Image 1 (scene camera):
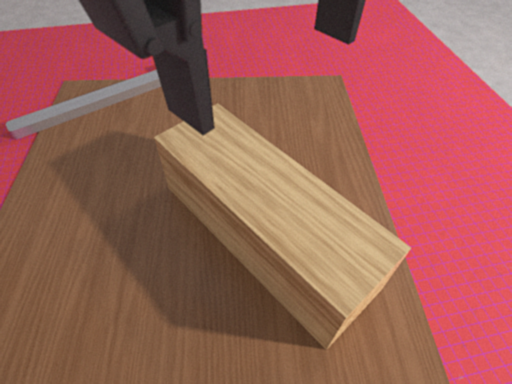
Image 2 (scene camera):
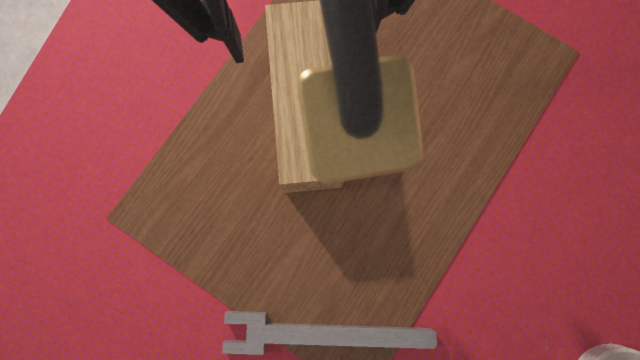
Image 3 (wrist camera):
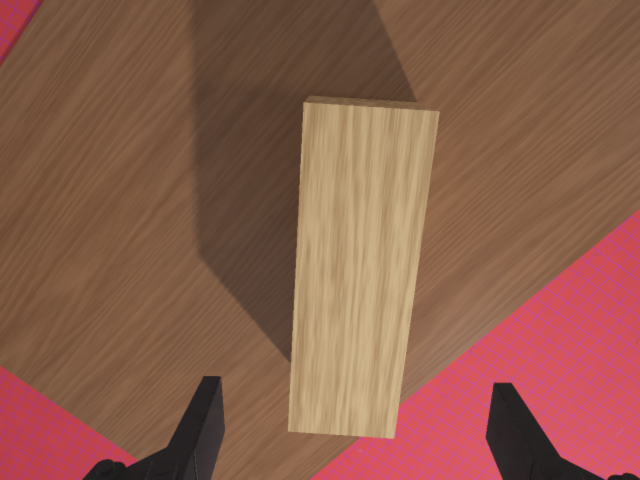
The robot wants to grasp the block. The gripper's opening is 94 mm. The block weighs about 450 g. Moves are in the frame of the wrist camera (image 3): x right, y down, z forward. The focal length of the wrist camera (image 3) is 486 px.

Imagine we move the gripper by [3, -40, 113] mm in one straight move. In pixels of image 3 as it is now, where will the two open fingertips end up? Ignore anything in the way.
[266, 271] and [427, 274]

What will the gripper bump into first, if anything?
Nothing

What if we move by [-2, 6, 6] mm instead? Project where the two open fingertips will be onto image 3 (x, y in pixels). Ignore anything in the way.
[219, 414] and [477, 420]

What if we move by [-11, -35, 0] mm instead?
[192, 307] and [458, 312]
